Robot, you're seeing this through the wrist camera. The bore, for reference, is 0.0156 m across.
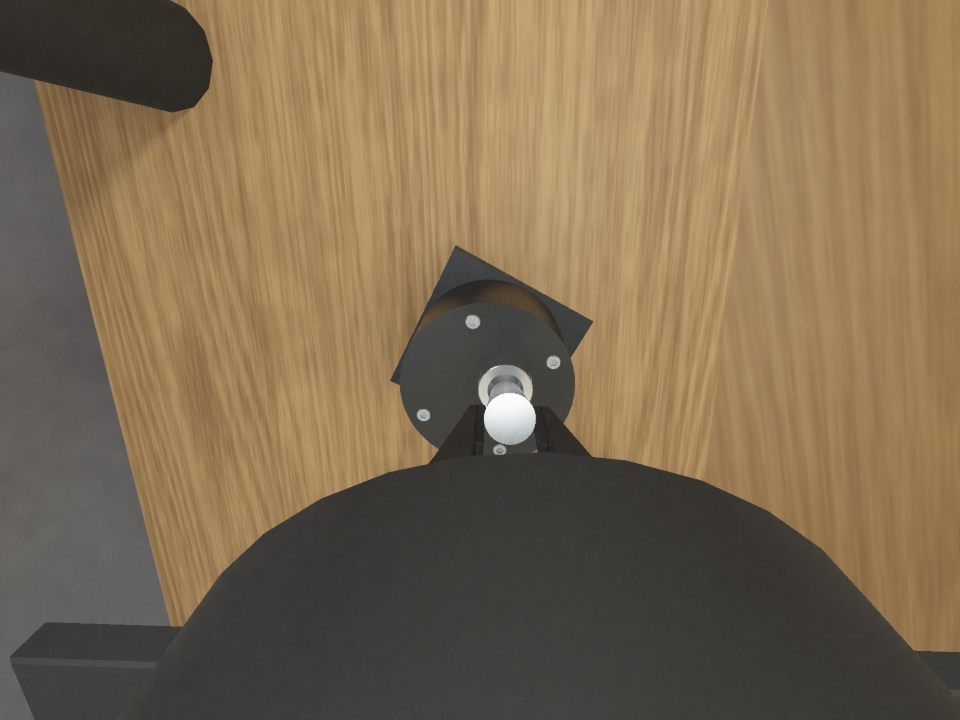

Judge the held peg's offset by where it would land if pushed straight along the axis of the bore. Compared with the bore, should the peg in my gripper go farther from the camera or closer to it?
It should go closer to the camera.
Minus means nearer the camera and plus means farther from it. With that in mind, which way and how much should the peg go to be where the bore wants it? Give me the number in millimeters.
-0.8 mm
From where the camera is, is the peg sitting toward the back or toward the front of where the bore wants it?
back
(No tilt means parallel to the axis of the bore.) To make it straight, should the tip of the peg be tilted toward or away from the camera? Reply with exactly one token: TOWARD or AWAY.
TOWARD
